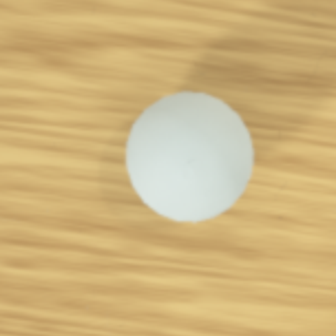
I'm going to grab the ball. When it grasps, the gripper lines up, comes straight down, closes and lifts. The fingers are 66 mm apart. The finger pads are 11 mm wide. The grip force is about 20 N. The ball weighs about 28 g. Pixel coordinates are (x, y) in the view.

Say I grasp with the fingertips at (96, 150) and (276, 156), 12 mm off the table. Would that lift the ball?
Yes.
